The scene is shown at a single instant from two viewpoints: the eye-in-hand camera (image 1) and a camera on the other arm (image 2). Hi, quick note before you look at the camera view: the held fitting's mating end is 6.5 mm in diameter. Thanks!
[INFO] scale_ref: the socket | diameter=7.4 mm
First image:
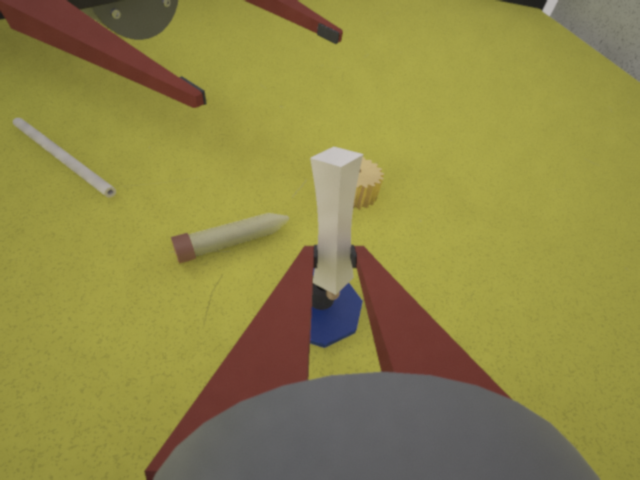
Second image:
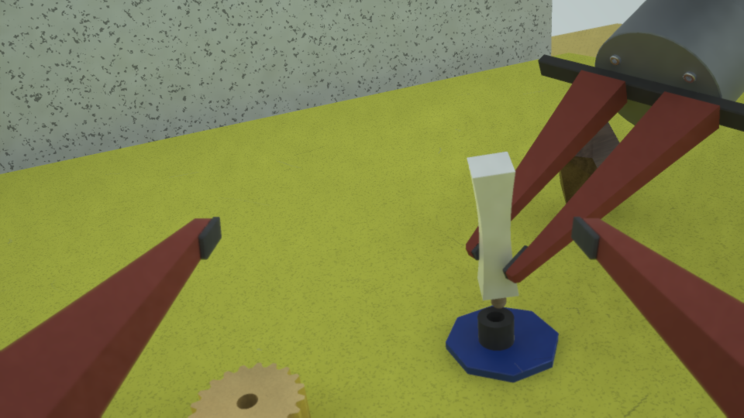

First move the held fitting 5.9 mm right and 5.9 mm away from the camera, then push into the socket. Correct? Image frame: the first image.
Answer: Not yet. That move goes the wrong way. Swing the held fitting's top 9.2° right and 8.4° toward the camera, pivoting on its tip. Shift the held fitting 5.9 mm left and 5.9 mm away from the camera. Then guide it straight in.
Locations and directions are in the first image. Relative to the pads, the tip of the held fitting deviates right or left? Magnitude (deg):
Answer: 0.0°
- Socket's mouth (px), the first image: (323, 284)
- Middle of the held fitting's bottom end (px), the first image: (332, 296)
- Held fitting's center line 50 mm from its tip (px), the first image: (335, 208)
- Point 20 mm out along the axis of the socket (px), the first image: (329, 259)
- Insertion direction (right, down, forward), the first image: [-0.13, 0.70, 0.71]
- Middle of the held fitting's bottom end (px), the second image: (498, 304)
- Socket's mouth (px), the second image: (495, 316)
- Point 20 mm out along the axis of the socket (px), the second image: (494, 276)
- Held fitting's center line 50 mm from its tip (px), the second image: (493, 213)
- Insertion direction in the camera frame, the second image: [0.11, 0.90, 0.42]
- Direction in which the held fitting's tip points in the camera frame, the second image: [0.17, 0.79, 0.59]
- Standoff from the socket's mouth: 0.7 mm
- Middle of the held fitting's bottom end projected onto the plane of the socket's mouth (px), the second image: (498, 305)
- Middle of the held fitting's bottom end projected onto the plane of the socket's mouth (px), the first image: (332, 296)
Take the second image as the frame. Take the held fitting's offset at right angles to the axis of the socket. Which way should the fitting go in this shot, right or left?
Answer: It should go left.
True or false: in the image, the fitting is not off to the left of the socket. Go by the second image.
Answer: True
